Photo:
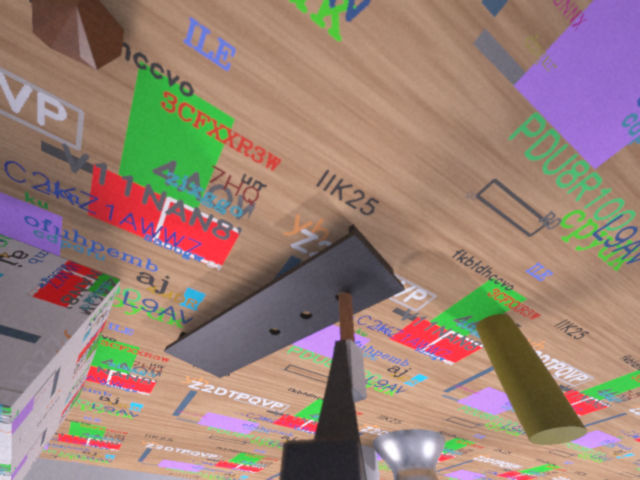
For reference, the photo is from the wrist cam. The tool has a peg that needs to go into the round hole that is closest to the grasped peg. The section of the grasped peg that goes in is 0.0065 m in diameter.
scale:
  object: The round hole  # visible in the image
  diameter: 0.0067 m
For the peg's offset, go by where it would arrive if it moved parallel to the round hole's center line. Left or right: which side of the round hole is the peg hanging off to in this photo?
right

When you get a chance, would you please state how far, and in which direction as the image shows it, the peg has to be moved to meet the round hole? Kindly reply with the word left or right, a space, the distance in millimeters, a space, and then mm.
left 1.8 mm

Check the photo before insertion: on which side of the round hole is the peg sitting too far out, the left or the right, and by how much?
The right, 1.8 mm

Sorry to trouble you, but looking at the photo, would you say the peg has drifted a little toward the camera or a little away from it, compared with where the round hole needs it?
toward

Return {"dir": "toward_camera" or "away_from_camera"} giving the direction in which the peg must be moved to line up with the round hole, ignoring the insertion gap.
{"dir": "away_from_camera"}

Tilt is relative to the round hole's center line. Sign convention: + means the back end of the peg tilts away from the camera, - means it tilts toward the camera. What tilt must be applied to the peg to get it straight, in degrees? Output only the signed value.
+3

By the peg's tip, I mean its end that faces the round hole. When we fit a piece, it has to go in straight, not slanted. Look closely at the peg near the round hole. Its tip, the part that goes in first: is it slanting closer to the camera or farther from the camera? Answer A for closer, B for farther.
B

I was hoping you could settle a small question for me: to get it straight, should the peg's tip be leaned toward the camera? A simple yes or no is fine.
Yes
